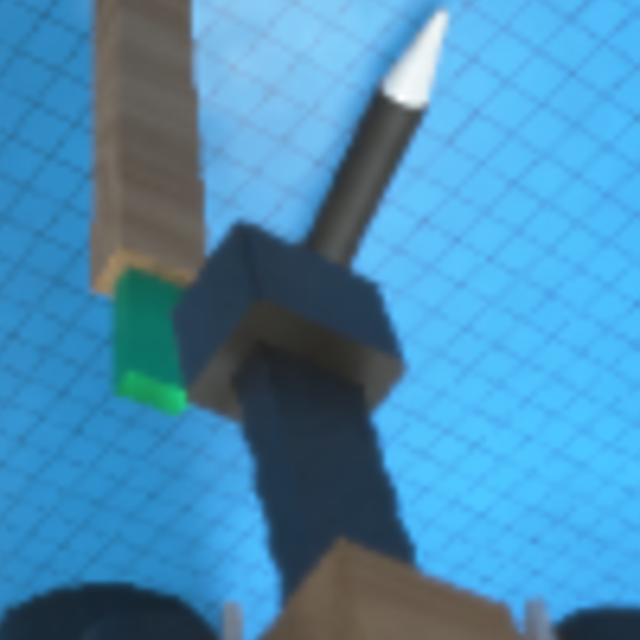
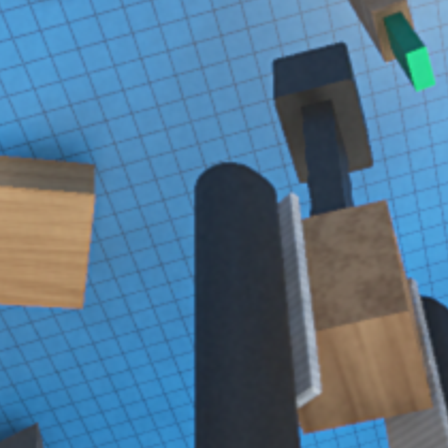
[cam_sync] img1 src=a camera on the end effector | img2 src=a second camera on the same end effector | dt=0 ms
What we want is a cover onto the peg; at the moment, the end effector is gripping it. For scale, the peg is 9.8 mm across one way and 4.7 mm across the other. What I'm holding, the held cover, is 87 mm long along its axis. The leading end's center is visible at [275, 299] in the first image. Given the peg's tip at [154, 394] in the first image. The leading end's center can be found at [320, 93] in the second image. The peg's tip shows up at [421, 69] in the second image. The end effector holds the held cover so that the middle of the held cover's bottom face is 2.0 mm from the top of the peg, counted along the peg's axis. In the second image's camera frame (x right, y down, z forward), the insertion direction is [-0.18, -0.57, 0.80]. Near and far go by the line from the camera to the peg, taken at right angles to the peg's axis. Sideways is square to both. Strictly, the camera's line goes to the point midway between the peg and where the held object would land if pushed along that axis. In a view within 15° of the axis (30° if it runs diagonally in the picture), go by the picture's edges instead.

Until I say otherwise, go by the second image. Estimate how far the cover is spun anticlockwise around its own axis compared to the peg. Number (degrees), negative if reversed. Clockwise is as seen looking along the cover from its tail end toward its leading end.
-3
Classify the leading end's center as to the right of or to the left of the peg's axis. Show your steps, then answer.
Leading end at [320, 93], peg at [421, 69]
Gap along the axis ≈ 2.0 mm
Pushed straight on, it lands at [318, 89]
Its miss has a component of 99.3 px to the left
Scale that way ≈ 4.55 px/mm
Offset = 99.3 / 4.55 = 21.8 mm
Final answer: Left
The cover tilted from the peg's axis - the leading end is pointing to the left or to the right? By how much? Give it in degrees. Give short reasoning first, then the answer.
Leading end at [320, 93]
50 mm back along its center line: [335, 227]
If it were straight, that would be at [374, 215]
The difference has a component of 39.5 px to the left
At about 5.58 px/mm, that's 39.5 / 5.58 = 7.1 mm
Its tail end leans asin(7.1 / 50) = 8° that way, so its leading end points to the right
Final answer: Right, 8°
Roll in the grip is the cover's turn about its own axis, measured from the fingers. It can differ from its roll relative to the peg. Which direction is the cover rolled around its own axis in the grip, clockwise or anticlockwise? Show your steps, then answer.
Across its leading end, its midline runs from [284, 102] to [356, 83]
Square in the fingers, that would run from [294, 117] to [347, 68]
So it's rolled about 31° clockwise
Final answer: Clockwise
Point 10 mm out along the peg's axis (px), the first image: [156, 449]
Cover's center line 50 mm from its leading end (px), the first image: [348, 575]
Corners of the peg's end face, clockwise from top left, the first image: [129, 371], [195, 395], [178, 417], [113, 393]
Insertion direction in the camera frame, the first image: [-0.09, -0.80, 0.60]
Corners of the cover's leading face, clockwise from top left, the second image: [270, 59], [345, 39], [367, 125], [296, 142]
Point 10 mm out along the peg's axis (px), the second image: [434, 89]
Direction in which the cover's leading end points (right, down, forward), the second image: [-0.04, -0.61, 0.79]
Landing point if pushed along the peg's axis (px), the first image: [273, 288]
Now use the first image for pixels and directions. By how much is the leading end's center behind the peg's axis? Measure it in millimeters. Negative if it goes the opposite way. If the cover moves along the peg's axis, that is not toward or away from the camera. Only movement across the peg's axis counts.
-17.0
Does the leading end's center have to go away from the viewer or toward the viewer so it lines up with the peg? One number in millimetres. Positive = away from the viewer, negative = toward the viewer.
17.0
